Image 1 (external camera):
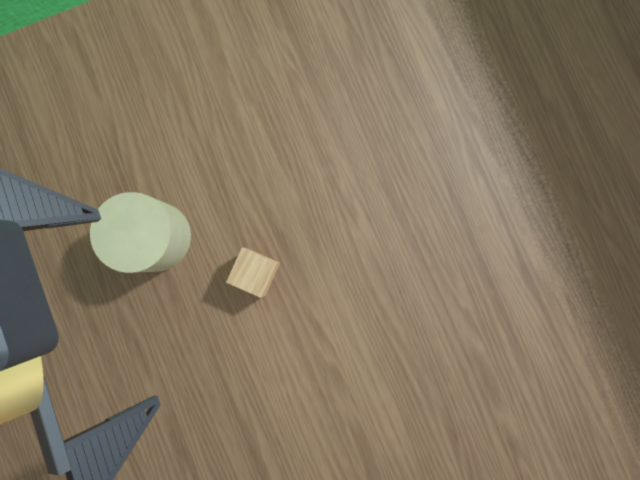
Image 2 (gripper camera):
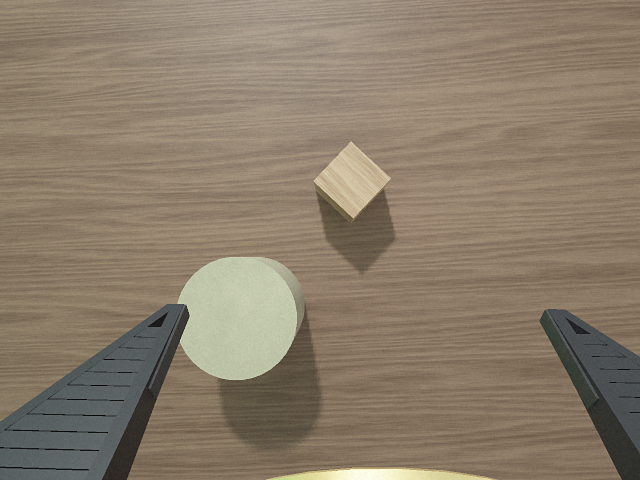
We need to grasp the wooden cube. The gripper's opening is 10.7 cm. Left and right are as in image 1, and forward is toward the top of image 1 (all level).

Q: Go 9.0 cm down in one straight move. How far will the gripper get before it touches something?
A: About 7.3 cm
